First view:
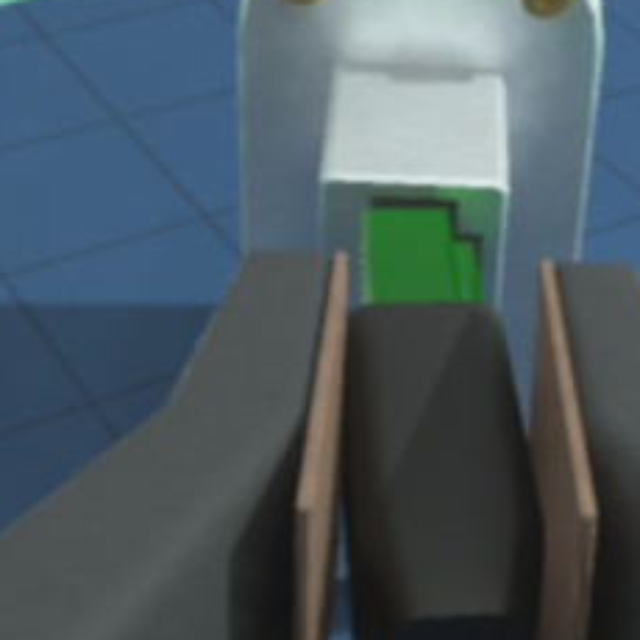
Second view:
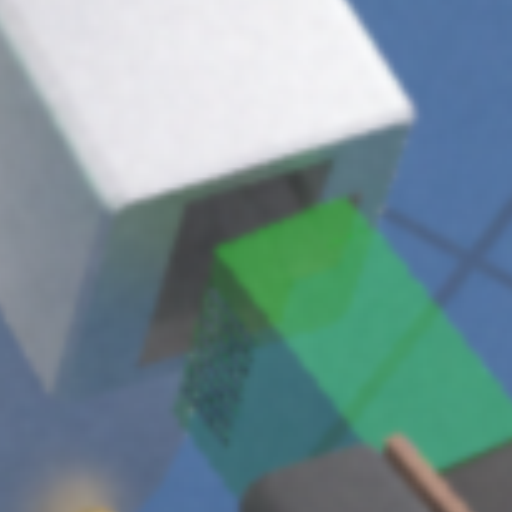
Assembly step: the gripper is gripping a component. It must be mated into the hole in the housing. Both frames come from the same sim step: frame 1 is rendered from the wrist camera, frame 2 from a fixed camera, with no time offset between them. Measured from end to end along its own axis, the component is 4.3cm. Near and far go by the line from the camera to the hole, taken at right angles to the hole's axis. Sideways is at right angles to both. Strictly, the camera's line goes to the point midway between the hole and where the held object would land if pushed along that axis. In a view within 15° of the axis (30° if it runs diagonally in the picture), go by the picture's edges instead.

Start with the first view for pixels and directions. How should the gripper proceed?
Swing the component's rear end 6.0° left, pivoting on its tip. Shift the component 0.7 mm right and 1.2 mm away from the camera. Then push it straight in.

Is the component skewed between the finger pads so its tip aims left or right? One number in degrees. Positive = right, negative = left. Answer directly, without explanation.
-6.0
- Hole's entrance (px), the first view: [411, 259]
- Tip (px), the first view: [402, 267]
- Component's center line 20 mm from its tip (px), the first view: [424, 431]
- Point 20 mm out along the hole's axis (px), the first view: [404, 421]
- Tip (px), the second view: [254, 302]
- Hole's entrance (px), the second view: [234, 264]
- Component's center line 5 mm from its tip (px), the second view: [318, 385]
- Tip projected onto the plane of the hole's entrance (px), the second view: [224, 252]
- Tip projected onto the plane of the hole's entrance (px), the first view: [403, 246]

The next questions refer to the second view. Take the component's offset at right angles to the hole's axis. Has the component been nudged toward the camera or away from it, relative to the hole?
Toward it

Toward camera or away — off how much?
1.4 mm toward the camera.
